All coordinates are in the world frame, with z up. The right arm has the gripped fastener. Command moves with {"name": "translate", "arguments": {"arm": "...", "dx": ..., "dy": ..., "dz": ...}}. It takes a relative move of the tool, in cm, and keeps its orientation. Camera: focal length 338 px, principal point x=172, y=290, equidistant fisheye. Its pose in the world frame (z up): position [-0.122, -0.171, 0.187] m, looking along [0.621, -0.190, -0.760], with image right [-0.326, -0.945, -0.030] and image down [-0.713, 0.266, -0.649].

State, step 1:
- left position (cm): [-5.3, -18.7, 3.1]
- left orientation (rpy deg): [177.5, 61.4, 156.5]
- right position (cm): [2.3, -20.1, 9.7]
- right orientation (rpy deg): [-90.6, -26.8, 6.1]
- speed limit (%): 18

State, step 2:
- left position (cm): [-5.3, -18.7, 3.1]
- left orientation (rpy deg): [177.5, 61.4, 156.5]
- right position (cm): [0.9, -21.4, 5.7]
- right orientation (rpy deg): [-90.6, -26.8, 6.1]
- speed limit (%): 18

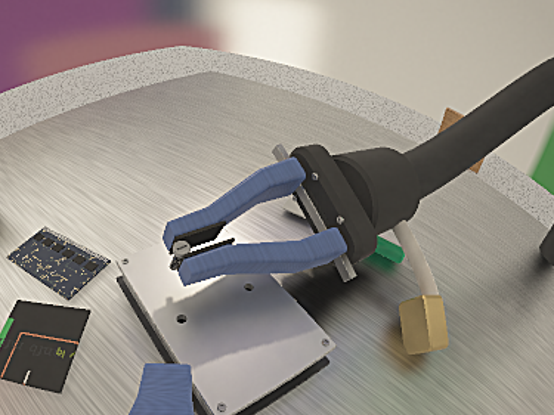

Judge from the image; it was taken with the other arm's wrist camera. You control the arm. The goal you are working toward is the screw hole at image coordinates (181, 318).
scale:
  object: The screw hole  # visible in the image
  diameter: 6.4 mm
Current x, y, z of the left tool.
[-5.3, -18.7, 3.1]
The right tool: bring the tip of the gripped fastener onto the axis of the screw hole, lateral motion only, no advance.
{"name": "translate", "arguments": {"arm": "right", "dx": -3.0, "dy": 0.5, "dz": 0.0}}
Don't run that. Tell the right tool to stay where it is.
{"name": "translate", "arguments": {"arm": "right", "dx": 0.0, "dy": 0.0, "dz": 0.0}}
